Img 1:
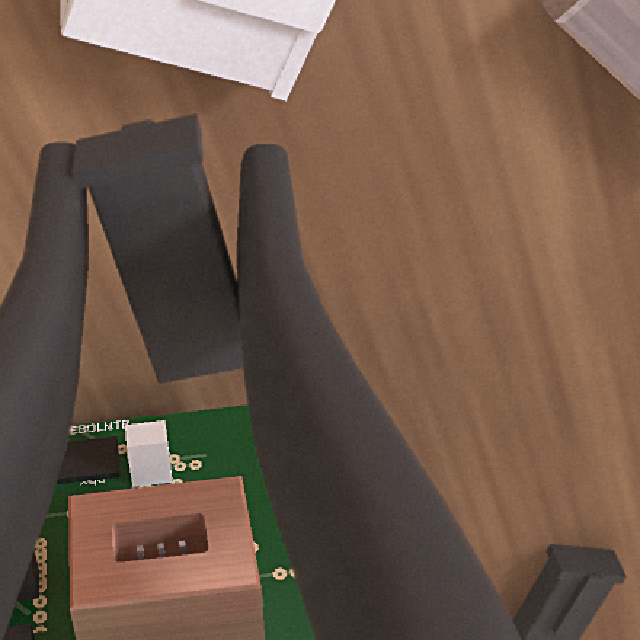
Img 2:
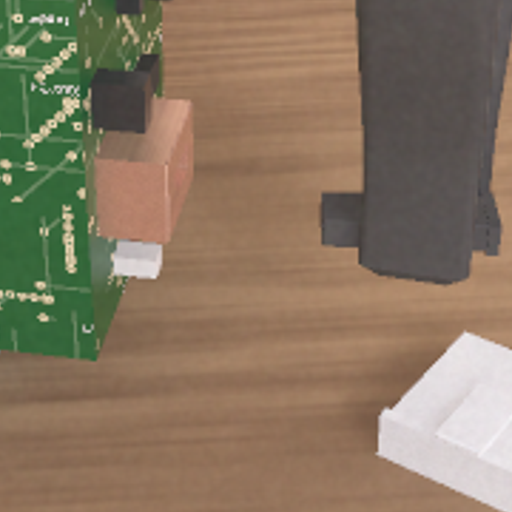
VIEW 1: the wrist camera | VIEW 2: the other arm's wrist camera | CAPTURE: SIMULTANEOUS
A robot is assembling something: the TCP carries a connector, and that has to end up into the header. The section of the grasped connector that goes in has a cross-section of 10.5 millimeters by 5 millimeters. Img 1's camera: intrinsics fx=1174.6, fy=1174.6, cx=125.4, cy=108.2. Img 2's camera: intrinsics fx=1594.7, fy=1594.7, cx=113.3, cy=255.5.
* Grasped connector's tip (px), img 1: (206, 360)
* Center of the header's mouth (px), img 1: (159, 537)
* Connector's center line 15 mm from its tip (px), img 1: (170, 251)
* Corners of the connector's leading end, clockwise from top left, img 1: (158, 352), (253, 335), (256, 368), (158, 385)
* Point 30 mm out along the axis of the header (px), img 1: (132, 347)
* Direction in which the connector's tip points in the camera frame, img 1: [0.27, 0.83, 0.50]
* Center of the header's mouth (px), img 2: (181, 171)
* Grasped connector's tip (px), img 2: (321, 218)
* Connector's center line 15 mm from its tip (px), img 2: (413, 221)
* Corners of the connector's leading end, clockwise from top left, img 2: (321, 190), (323, 220), (322, 247), (319, 216)
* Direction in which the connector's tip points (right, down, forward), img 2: [-1.00, -0.03, 0.07]
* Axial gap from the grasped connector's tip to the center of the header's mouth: 25.3 mm
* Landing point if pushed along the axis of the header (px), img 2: (172, 203)
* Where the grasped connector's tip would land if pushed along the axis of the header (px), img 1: (221, 517)

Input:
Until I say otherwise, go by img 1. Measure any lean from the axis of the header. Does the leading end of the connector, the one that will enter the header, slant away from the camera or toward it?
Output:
toward

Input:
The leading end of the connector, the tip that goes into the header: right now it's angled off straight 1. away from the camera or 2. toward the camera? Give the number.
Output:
2

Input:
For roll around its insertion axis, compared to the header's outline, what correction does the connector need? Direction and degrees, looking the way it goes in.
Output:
Counterclockwise 5°

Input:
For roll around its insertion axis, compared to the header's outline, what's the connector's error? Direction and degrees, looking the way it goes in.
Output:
Clockwise 5°

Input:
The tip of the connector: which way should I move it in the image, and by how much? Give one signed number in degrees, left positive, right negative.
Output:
9°

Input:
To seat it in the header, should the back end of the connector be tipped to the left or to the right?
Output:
right

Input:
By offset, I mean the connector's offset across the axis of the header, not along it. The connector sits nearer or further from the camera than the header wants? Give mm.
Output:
Further, 1.8 mm.

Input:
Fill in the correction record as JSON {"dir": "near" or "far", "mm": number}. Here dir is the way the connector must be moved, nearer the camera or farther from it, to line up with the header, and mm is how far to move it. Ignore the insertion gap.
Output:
{"dir": "near", "mm": 1.8}
